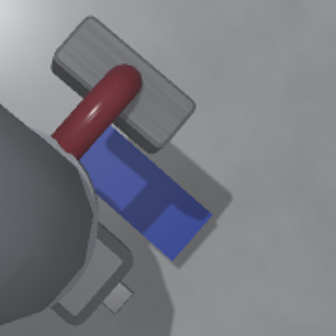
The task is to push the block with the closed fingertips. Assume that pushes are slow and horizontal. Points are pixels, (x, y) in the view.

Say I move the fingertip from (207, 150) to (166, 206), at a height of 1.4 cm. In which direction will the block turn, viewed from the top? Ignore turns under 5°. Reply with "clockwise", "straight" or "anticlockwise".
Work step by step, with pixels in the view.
In the view, it goes mostly down.
The center of mass is at (134, 187).
The push's line passes right of the center of mass.
Pushing down, right of the center of mass, turns it clockwise.
Answer: clockwise
